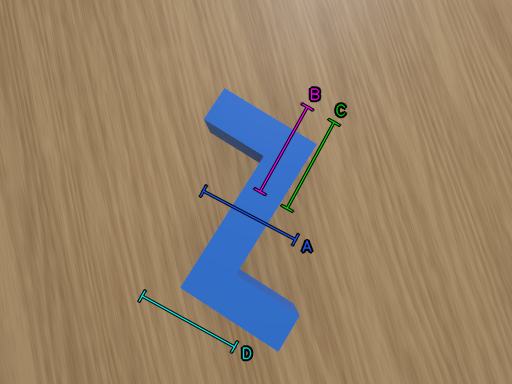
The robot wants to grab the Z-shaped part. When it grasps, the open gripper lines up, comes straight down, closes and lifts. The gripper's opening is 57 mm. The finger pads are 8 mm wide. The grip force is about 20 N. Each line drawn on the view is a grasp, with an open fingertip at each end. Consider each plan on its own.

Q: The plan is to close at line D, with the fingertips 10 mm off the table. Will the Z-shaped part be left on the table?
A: Yes.

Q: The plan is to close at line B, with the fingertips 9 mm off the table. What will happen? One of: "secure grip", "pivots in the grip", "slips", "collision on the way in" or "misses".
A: collision on the way in

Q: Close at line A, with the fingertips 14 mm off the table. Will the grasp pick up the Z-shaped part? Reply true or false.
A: true
